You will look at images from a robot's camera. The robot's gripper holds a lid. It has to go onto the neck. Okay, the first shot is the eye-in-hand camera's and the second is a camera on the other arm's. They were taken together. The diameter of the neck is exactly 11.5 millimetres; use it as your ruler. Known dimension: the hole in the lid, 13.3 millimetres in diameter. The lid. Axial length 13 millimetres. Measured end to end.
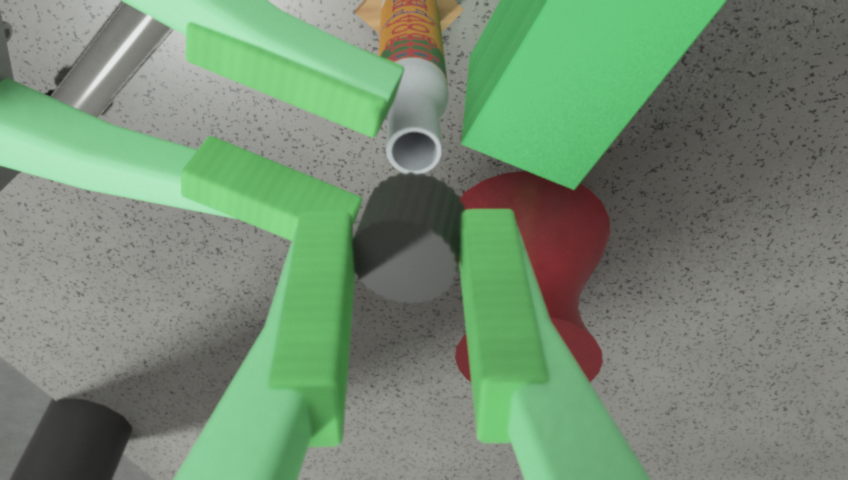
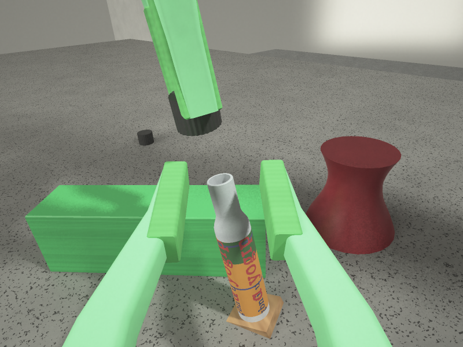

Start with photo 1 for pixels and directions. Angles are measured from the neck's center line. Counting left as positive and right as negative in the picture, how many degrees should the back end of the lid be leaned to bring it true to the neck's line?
-11°

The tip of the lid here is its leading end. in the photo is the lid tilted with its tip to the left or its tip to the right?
right

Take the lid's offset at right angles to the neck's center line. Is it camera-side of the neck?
Yes.

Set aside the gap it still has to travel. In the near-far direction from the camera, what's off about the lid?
It's too near the camera.
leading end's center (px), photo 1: [416, 214]
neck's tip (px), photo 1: [414, 151]
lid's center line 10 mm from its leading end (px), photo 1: [406, 250]
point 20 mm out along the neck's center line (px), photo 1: [416, 208]
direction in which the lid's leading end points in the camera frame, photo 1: [0.16, -0.62, 0.77]
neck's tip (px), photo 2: [219, 179]
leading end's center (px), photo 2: [199, 125]
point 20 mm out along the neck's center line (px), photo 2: [207, 135]
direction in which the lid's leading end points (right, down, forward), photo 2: [0.15, 0.81, 0.57]
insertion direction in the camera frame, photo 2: [0.22, 0.89, 0.41]
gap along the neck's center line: 24.8 mm
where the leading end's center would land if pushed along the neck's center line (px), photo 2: [214, 180]
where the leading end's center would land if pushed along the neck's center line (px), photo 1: [414, 142]
